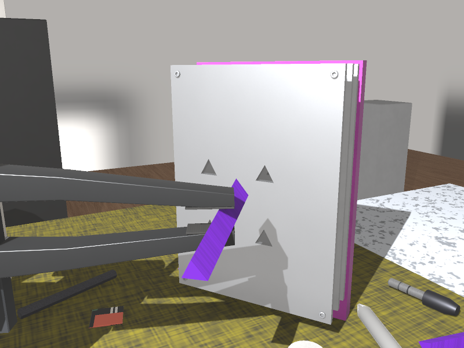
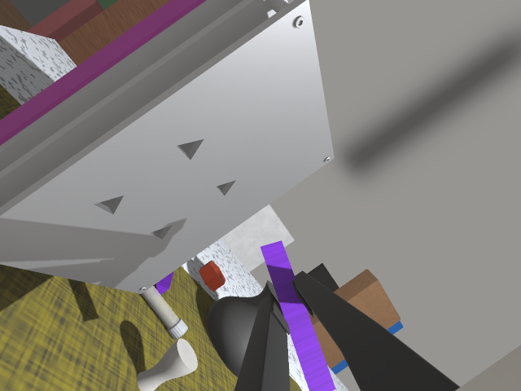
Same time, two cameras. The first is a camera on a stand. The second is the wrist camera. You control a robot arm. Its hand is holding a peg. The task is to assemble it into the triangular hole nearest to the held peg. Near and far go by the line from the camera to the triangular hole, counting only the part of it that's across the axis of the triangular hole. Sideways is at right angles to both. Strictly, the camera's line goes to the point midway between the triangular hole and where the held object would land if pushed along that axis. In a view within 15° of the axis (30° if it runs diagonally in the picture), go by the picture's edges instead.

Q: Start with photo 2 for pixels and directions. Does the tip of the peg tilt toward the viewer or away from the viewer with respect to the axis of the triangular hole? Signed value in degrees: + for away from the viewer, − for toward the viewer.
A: -13
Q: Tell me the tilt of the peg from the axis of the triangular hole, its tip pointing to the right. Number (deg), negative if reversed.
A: 14
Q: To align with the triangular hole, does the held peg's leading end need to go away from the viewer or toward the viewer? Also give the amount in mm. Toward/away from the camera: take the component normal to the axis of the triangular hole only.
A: Toward, 1.8 mm
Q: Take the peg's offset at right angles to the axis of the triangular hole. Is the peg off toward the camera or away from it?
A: away
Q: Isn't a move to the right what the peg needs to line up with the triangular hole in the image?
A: No
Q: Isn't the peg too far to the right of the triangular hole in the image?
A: Yes
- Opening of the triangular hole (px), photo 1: (264, 176)
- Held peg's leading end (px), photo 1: (237, 189)
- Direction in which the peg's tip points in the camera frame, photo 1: [0.27, -0.47, 0.84]
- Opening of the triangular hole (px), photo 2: (225, 187)
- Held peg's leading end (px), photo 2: (268, 245)
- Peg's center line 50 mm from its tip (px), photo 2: (307, 354)
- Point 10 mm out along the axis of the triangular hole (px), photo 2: (234, 201)
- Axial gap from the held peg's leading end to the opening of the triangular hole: 40.0 mm
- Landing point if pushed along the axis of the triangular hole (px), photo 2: (230, 186)
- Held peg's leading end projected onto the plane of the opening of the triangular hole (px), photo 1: (267, 172)
